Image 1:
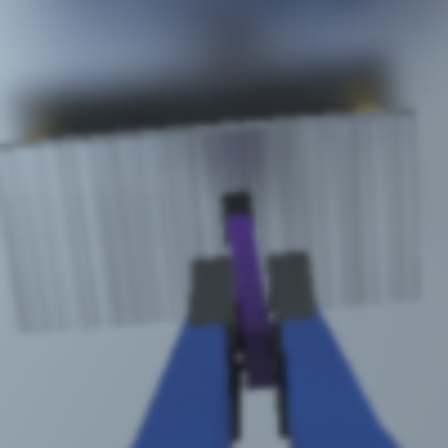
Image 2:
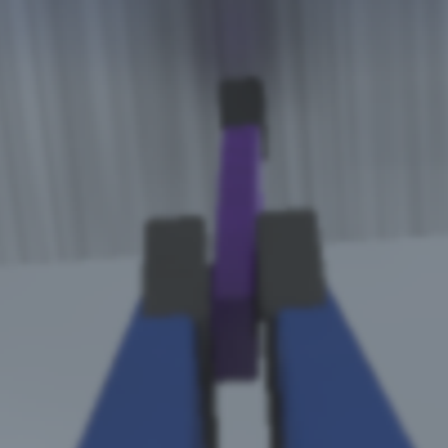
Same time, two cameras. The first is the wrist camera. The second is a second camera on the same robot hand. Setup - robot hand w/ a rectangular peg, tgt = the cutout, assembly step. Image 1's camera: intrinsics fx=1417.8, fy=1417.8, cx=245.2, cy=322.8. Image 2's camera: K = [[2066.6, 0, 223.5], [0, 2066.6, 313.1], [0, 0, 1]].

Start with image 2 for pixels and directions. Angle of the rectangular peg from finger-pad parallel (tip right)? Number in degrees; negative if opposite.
3

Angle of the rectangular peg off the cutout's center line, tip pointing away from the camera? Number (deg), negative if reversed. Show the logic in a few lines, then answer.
If it were straight, the rectangular peg would be seen about 23° from end-on
It's seen about 24° from end-on
Its back end leans 24 - 23 = 1° away from the camera, so its tip points toward the camera
Answer: -1
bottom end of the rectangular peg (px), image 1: (241, 241)
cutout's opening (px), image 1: (238, 221)
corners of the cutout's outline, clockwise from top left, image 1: (219, 193), (252, 190), (257, 248), (224, 251)
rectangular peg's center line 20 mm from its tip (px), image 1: (250, 305)
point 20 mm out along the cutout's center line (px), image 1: (242, 281)
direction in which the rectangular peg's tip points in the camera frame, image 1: [-0.06, -0.46, 0.89]
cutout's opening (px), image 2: (243, 121)
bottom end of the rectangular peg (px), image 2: (242, 165)
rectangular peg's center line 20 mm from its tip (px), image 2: (238, 259)
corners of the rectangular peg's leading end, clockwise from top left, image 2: (220, 126), (259, 125), (263, 203), (226, 205)
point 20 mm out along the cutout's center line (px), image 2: (245, 207)
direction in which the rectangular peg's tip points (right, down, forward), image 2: [0.03, -0.47, 0.88]
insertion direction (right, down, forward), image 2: [0.00, -0.46, 0.89]
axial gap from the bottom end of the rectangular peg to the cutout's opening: 8.9 mm
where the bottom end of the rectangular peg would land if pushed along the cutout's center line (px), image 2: (241, 129)
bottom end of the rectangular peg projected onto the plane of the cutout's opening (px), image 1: (239, 216)
